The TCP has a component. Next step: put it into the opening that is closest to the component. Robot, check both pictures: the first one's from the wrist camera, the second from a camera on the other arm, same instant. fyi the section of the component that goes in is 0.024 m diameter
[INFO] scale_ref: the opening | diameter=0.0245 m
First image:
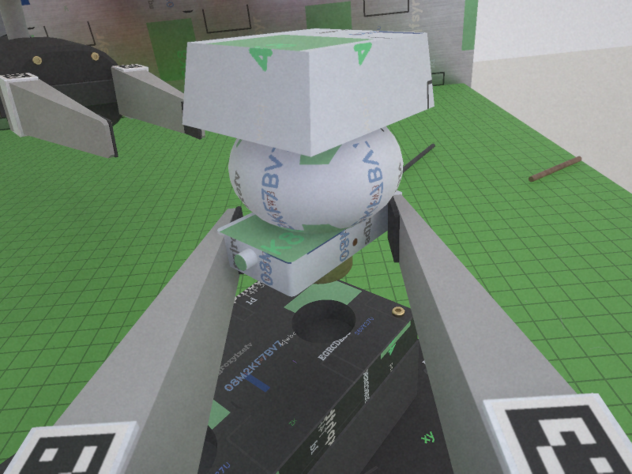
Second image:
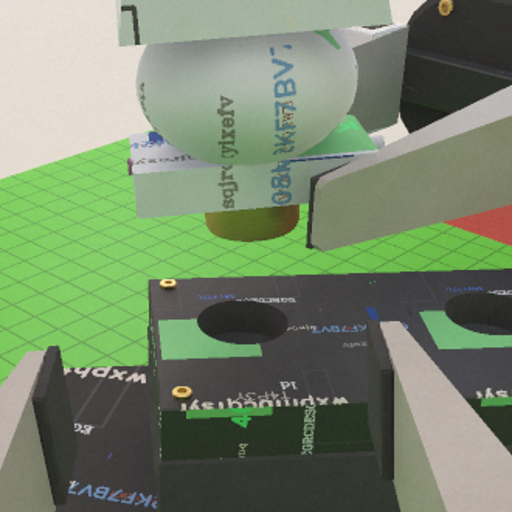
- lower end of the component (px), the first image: (317, 265)
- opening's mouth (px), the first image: (323, 320)
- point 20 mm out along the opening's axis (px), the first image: (318, 277)
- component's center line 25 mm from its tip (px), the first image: (316, 198)
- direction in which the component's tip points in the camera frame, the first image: [0.02, 0.87, 0.48]
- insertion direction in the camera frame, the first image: [0.09, 0.86, 0.51]
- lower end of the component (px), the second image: (252, 223)
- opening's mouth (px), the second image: (242, 321)
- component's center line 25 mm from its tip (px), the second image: (248, 126)
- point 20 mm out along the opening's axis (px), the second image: (245, 253)
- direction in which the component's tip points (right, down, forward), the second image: [0.06, 0.84, 0.54]
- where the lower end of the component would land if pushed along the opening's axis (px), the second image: (248, 317)
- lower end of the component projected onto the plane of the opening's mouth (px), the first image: (324, 324)

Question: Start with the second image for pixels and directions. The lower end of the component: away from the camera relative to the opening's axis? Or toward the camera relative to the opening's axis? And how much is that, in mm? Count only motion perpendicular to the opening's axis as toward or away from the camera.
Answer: 2 mm away

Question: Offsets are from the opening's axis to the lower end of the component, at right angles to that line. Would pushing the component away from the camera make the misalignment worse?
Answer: Yes

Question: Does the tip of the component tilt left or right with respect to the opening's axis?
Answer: right

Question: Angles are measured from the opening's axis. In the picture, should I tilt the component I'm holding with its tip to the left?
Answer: Yes

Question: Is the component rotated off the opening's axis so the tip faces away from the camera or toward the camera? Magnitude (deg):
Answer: 1° toward

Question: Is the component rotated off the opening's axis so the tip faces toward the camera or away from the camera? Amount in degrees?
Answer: 1° toward
